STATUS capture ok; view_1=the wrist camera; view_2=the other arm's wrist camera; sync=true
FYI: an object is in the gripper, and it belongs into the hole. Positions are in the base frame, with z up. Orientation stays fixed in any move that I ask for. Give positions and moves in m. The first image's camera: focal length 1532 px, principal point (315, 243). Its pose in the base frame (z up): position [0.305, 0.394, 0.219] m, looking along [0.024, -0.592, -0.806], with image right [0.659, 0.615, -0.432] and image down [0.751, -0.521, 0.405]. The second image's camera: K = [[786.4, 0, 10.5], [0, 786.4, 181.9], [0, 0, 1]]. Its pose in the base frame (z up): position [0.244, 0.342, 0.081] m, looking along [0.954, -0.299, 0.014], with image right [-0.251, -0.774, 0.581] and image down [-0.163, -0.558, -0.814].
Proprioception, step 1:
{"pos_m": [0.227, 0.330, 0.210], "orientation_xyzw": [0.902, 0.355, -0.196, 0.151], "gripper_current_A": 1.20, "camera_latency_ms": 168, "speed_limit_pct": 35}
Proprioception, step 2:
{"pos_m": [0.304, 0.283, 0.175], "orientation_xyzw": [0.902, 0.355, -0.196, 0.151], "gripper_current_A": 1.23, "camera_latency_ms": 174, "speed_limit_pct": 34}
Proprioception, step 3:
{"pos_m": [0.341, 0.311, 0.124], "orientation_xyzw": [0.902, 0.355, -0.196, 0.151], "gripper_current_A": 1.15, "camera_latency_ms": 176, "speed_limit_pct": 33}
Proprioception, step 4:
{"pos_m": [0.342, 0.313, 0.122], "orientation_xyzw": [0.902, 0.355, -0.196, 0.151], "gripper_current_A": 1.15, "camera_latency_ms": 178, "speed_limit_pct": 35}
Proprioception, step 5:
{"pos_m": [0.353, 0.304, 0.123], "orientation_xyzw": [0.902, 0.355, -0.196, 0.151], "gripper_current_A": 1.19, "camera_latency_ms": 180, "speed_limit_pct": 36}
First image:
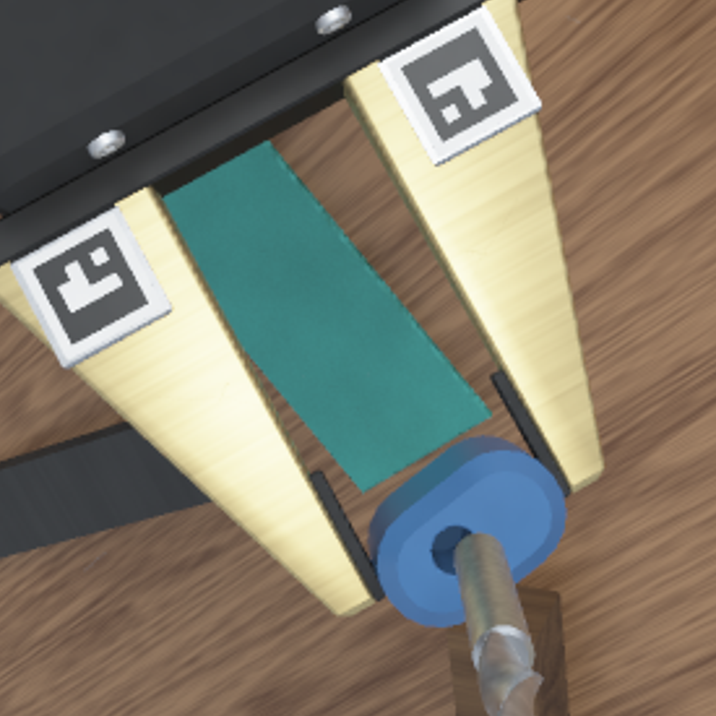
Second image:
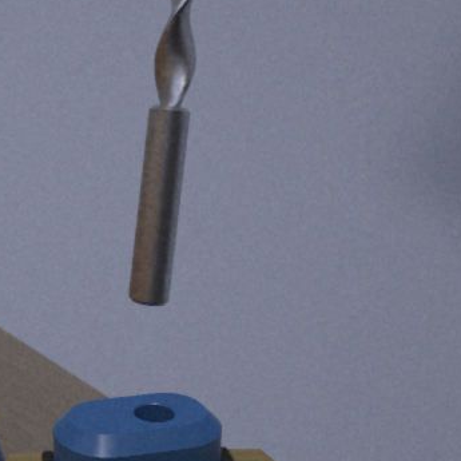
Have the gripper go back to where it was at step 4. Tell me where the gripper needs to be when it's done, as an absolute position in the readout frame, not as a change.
[0.342, 0.313, 0.122]
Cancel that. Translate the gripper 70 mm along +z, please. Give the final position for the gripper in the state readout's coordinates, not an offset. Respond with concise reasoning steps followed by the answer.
Now at [0.353, 0.304, 0.123]
Move by [0.000, 0.000, 0.070]
x: 0.353 + 0.000 = 0.353
y: 0.304 + 0.000 = 0.304
z: 0.123 + 0.070 = 0.193
So: [0.353, 0.304, 0.193]
